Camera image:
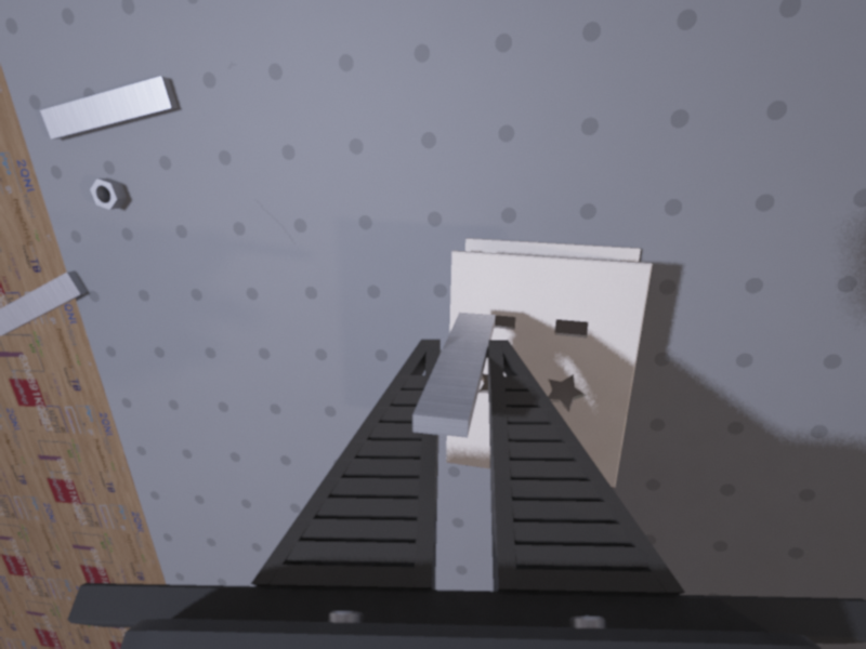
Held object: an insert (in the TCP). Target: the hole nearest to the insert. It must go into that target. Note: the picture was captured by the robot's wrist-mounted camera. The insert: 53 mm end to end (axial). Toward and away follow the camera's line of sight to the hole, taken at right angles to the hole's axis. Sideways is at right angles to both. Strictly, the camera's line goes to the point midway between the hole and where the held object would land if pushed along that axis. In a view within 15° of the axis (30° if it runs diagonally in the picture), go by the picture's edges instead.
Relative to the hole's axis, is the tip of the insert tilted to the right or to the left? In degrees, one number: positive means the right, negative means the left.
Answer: -3

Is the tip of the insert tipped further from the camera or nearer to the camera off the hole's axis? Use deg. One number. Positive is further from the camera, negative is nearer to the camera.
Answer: -1

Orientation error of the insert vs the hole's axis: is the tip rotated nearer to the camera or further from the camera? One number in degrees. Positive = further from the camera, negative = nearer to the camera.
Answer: -1

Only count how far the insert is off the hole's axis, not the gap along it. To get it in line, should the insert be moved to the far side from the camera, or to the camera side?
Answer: To the far side from the camera, 3 mm.

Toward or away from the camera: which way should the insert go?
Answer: Away from the camera

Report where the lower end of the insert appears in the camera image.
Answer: (476, 319)

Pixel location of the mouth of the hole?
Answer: (497, 321)

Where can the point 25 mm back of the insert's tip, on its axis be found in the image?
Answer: (463, 358)

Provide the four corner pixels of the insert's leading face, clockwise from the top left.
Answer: (459, 312), (495, 314), (494, 327), (458, 324)

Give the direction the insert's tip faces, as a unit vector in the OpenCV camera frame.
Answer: [0.18, -0.37, 0.91]

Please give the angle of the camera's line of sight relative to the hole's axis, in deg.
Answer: 19

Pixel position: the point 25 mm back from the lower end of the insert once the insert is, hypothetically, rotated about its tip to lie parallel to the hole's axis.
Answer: (459, 354)
